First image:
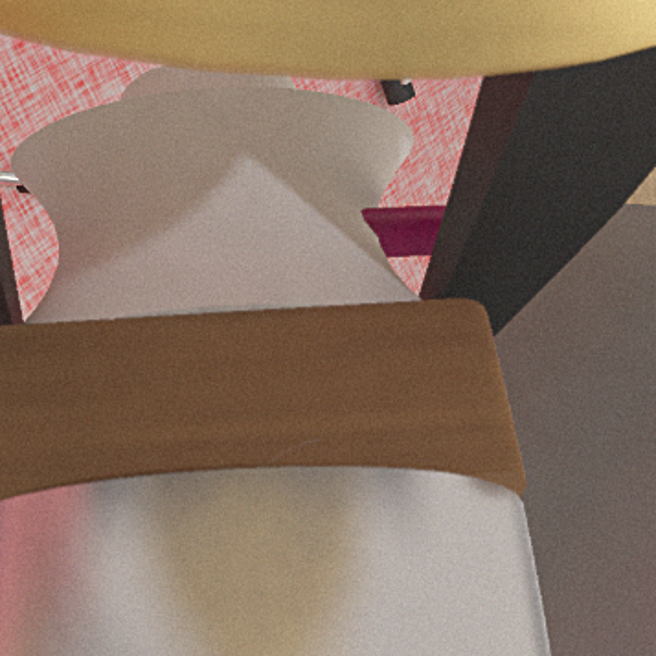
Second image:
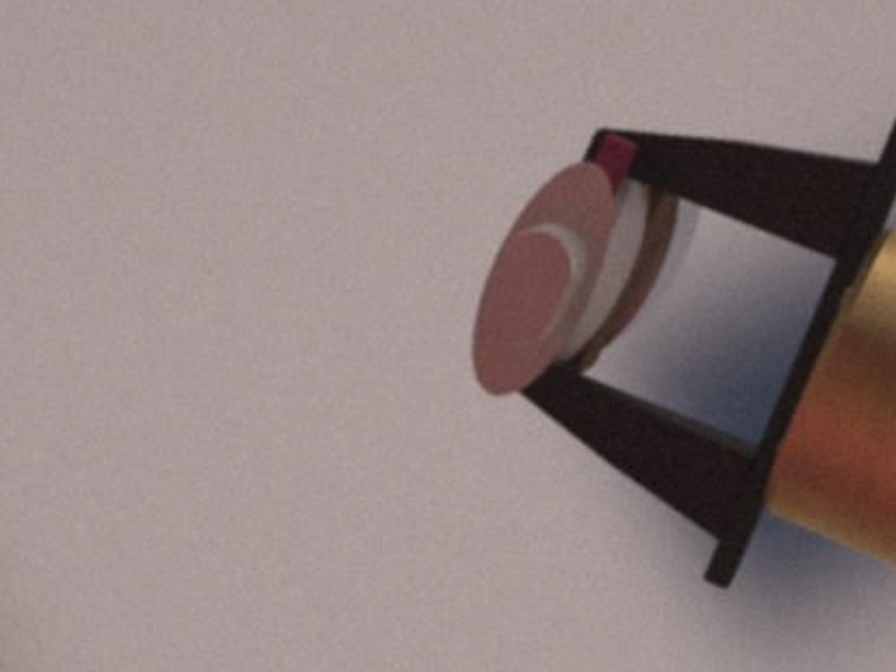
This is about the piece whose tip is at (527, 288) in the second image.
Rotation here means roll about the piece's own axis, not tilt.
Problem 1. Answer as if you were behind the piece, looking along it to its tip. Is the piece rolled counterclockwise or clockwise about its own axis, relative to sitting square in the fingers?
Counterclockwise
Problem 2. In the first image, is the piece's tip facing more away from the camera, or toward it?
Away
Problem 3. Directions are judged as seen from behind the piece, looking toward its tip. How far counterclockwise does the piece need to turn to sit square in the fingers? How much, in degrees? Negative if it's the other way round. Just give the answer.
-5
